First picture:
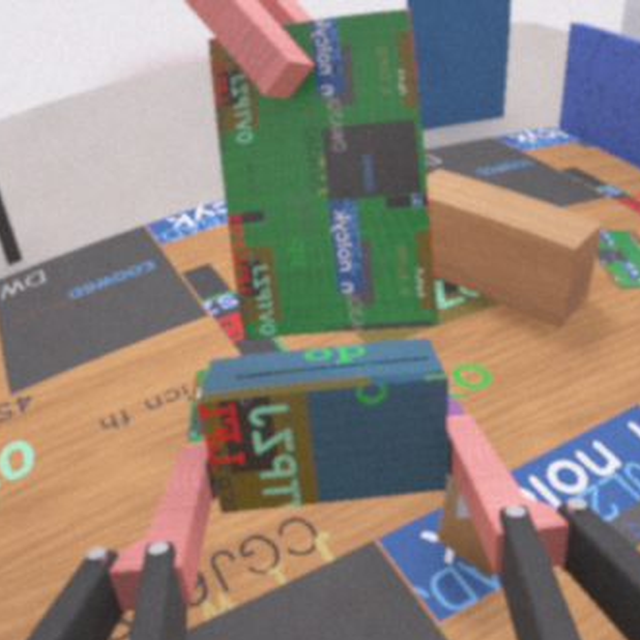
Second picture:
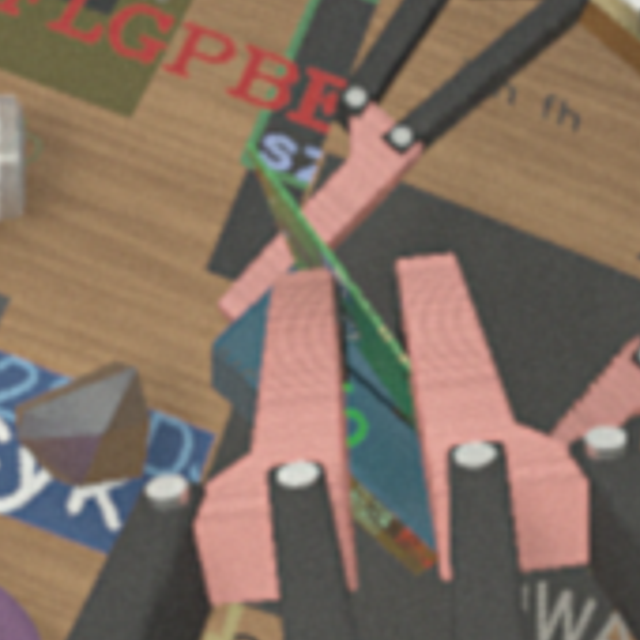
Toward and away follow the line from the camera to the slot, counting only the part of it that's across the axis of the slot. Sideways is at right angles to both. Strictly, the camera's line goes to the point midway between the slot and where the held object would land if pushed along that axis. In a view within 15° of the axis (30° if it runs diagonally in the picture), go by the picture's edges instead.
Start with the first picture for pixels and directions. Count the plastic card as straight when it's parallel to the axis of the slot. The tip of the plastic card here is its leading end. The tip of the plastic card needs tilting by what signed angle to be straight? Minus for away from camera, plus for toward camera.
-11.7°

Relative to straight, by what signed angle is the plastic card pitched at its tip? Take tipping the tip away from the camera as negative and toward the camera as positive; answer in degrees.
+11.7°

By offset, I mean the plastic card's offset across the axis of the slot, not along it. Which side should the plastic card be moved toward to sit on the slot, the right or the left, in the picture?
left

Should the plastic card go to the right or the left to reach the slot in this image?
The left

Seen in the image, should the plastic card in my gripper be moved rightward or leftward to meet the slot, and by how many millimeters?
Leftward, 3 mm
